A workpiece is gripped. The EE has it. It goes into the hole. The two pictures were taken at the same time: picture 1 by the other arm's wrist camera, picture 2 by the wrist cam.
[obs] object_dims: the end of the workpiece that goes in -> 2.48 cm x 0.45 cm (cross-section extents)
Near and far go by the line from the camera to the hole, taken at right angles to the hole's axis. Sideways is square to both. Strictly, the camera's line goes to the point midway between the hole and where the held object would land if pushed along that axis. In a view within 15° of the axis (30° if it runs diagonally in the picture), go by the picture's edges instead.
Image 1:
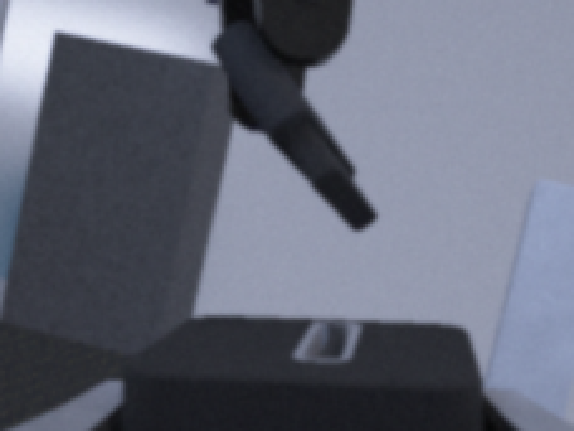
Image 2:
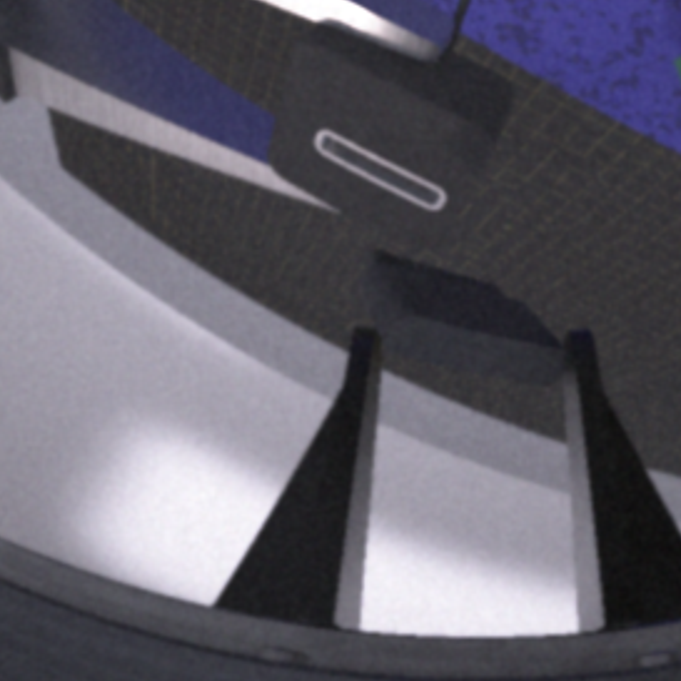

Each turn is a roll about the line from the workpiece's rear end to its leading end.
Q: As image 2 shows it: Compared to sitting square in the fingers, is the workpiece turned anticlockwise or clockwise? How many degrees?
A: 25 deg clockwise
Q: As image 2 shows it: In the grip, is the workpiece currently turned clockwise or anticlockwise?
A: clockwise
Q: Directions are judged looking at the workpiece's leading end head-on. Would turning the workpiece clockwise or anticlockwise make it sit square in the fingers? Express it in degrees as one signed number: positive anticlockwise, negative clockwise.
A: -25
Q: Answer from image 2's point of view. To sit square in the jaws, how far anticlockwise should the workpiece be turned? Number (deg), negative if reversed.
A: 25
